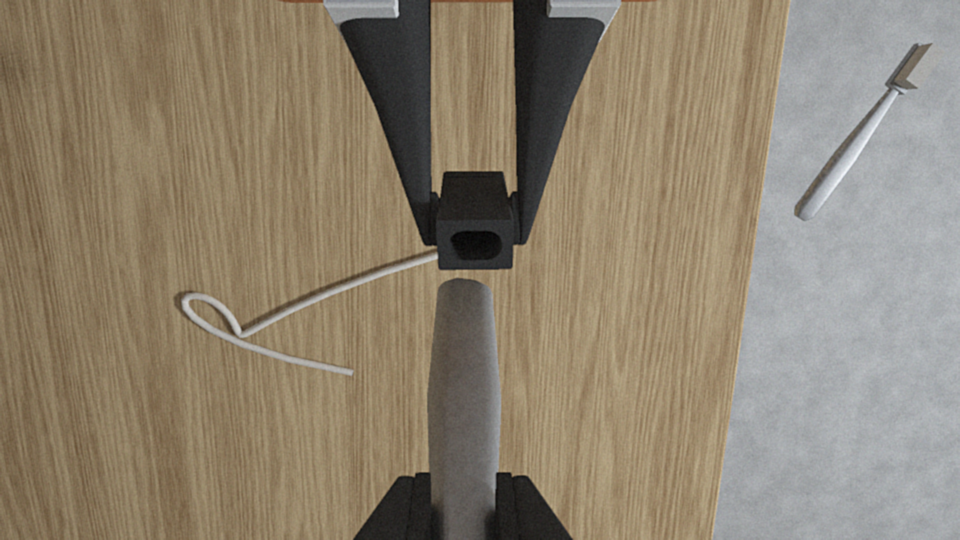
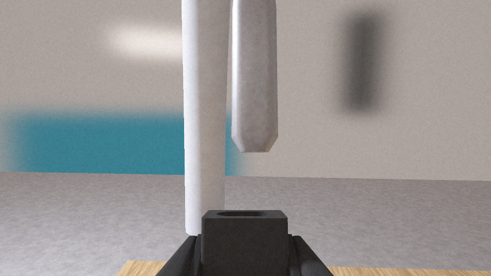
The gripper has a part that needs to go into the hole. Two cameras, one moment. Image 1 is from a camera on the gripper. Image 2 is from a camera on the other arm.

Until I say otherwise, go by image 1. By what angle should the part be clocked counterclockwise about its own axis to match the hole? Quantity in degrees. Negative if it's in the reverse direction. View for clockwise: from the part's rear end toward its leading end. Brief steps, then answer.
Across its leading end, its midline runs from (449, 284) to (480, 288)
Matched to the hole, that would run from (449, 286) to (480, 286)
So it's rolled about 9° clockwise
Answer: +9

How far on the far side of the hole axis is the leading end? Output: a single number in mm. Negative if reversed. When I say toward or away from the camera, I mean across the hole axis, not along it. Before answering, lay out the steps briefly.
Image 1: leading end at (464, 286), hole at (475, 245)
Image 2: leading end at (254, 152), hole at (244, 213)
Let g be the gap along the axis, d the offset away from image 1's camera, and s the offset to the right in image 1
s ≈ -2.7 mm
In image 1 it looks 9.5 mm out along the axis: 0.41 g + 0.91 d + 0.02 s = 9.5
In image 2 it looks 16.0 mm out along the axis: 0.99 g + 0.14 d = 16.0
Solving: g = 15.7 mm, d = 3.4 mm
Answer: +3.4

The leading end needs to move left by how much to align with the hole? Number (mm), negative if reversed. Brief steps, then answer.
Leading end at (464, 286), hole at (475, 245)
Gap along the axis ≈ 15.7 mm
Pushed straight in, it lands at (465, 257)
Its miss has a component of 10.3 px left
Scale that way ≈ 3.86 px/mm
Offset = 10.3 / 3.86 = 2.7 mm
Answer: -2.7

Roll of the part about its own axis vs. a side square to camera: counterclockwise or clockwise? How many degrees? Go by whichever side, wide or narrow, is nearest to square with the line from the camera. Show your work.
Across its leading end, its midline runs from (449, 284) to (480, 288)
Square to the camera, that would run from (449, 286) to (480, 286)
So it's rolled about 7° clockwise
Answer: 7 deg clockwise
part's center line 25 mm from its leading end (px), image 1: (464, 347)
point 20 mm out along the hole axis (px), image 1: (476, 281)
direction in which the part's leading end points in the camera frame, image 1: [-0.02, -0.45, 0.89]
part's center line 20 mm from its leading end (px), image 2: (254, 80)
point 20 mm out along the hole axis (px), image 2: (244, 134)
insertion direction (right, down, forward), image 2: [0.00, 0.99, -0.12]
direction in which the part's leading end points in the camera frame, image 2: [0.00, 0.99, -0.12]
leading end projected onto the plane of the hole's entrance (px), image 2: (254, 211)

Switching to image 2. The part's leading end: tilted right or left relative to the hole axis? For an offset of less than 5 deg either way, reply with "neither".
neither
